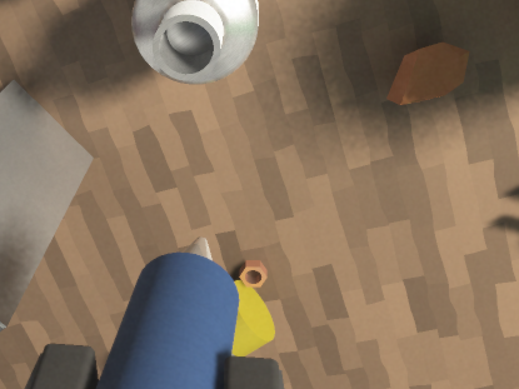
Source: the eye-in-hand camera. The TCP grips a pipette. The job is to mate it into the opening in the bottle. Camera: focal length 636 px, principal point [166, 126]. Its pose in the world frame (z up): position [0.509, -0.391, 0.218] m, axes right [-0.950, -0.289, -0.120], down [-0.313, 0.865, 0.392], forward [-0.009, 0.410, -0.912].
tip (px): [201, 241]
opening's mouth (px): [186, 48]
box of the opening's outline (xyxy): [159, 21, 213, 74]
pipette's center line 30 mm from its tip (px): [171, 354]
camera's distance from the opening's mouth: 15.4 cm
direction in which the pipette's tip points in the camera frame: [0.20, -0.41, 0.89]
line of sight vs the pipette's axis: 36°
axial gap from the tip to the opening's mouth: 42.7 mm
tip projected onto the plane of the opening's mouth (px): [212, 148]
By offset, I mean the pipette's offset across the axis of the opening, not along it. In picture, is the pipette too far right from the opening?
Yes
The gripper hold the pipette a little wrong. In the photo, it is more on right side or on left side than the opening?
Right side
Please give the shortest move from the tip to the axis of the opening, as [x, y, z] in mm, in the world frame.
[14.5, -23.1, 0.0]
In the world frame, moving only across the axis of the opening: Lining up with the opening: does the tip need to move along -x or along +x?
+x
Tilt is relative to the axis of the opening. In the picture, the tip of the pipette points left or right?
right
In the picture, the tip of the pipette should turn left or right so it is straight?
left
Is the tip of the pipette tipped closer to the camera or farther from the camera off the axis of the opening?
closer
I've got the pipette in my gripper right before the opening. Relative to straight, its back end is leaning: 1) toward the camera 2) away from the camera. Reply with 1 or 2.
2
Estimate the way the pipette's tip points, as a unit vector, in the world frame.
[-0.07, -0.05, -1.00]
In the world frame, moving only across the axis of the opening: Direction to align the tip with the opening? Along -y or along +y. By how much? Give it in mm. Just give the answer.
-y, 23.1 mm
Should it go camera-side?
Yes.
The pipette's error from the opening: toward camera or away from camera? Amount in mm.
Away from camera, 24.8 mm.
